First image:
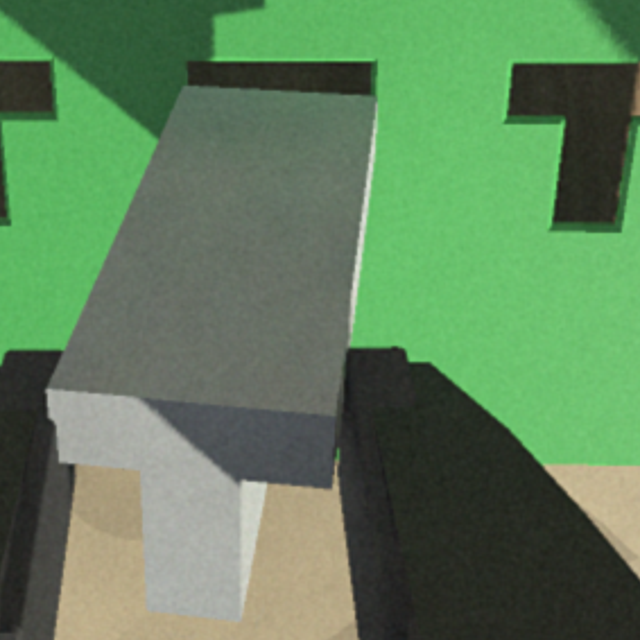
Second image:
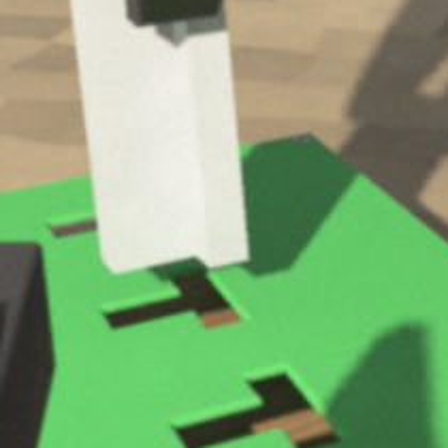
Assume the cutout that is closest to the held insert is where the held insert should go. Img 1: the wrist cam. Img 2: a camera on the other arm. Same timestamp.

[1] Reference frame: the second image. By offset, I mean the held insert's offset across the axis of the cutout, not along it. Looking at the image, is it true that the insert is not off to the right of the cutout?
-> No

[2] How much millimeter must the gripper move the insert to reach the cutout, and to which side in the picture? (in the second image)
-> 1.0 mm to the left

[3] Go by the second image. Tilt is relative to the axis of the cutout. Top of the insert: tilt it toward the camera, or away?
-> Toward

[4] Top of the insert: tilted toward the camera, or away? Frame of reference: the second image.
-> Away

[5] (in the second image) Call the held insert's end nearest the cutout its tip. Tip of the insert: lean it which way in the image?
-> Left

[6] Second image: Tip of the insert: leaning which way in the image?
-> Right

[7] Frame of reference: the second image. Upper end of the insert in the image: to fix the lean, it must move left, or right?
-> right
